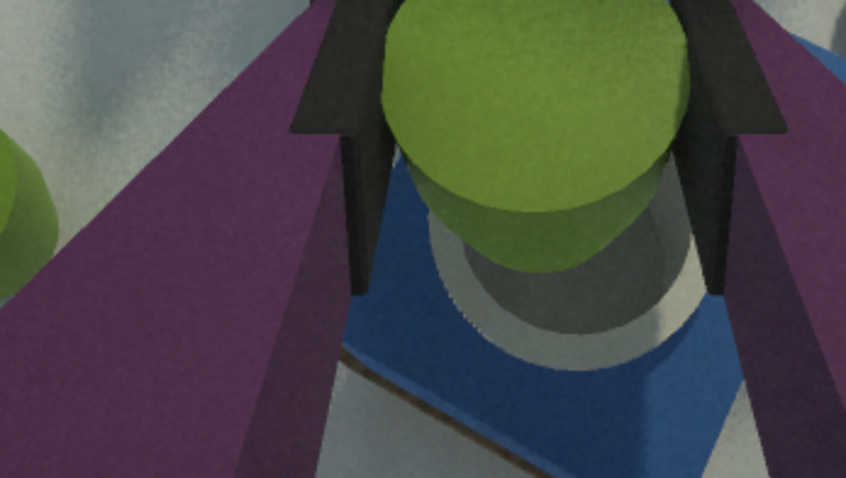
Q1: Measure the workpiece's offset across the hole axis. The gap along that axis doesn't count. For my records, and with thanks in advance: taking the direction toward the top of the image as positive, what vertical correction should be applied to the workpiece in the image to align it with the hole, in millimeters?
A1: -2.1 mm

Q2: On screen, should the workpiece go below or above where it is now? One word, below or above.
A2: below

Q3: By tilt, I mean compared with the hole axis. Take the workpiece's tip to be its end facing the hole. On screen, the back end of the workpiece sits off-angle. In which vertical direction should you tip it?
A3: Down

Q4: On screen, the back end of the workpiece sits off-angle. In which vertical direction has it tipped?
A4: Up

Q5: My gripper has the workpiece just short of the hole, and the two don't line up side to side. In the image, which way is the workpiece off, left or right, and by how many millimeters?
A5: Left, 4.8 mm

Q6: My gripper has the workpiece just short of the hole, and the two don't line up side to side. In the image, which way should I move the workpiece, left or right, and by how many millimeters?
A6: Right, 4.8 mm

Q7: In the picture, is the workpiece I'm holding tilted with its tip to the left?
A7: No
